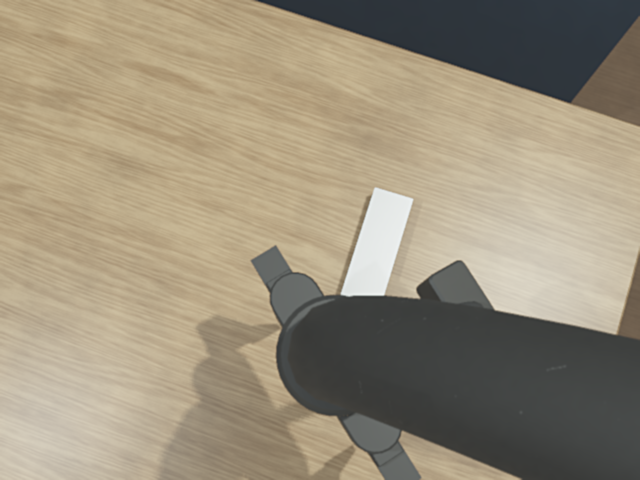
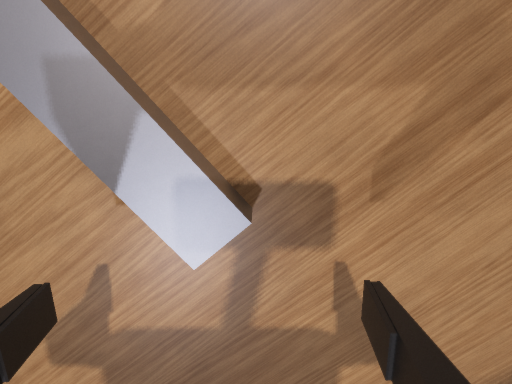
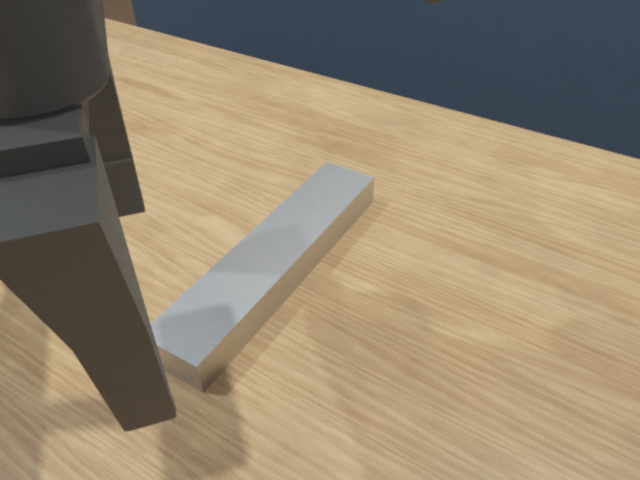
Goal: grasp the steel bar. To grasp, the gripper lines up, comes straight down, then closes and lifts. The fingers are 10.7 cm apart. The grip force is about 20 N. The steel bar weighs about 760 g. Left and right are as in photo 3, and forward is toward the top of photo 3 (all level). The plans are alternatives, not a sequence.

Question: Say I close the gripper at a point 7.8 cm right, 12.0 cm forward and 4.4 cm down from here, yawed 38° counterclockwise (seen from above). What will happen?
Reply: It swings in the fingers, since they grip too far from its center of mass.

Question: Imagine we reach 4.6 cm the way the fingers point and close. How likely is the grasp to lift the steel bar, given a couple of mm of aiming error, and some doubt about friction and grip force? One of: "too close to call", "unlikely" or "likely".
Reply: unlikely

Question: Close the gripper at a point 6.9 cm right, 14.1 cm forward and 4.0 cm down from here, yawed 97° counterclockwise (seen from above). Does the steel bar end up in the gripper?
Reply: No.
